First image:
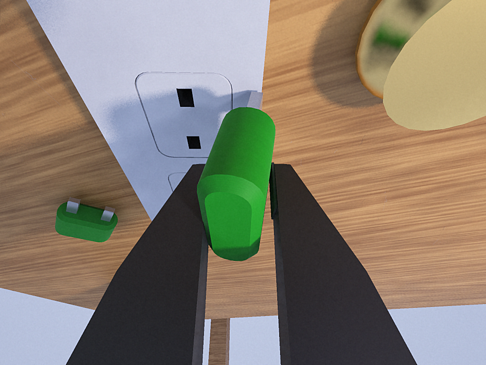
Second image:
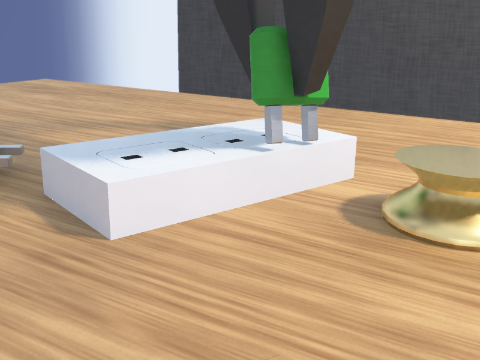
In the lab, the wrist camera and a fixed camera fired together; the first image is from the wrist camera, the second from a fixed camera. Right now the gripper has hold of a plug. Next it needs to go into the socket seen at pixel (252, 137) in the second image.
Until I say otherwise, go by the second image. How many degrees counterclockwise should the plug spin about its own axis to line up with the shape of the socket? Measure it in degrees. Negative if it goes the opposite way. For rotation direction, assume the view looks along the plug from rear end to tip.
-1
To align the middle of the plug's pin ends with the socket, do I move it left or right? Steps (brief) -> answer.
Tip at [292, 142], socket at [252, 137]
Gap along the axis ≈ 2.5 mm
Pushed straight in, it lands at [292, 147]
Its miss has a component of 40.1 px right
Scale that way ≈ 2.23 px/mm
Offset = 40.1 / 2.23 = 18.0 mm
Answer: left
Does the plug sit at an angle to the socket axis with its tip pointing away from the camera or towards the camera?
towards
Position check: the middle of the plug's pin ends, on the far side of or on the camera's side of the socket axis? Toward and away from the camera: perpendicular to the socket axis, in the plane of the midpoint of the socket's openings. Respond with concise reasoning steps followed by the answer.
The second image: tip at [292, 142], socket at [252, 137]
The first image: tip at [255, 125], socket at [190, 122]
Let g be the gap along the axis, d the offset away from the second image's camera, and s the offset to the right in the second image
s ≈ 18.0 mm
In the second image it looks -1.5 mm out along the axis: 0.98 g + 0.21 d - 0.01 s = -1.5
In the first image it looks 24.1 mm across the axis (right is positive): -0.89 d + 0.45 s = 24.1
Solving: g = 2.5 mm, d = -18.0 mm
Answer: camera's side
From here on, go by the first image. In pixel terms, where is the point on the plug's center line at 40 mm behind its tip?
[234, 211]
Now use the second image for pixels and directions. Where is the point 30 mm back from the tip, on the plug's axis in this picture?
[290, 71]
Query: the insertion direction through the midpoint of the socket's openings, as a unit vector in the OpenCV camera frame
[-0.01, 0.96, 0.29]
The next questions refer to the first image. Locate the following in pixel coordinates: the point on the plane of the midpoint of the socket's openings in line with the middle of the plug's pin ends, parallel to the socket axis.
[255, 121]
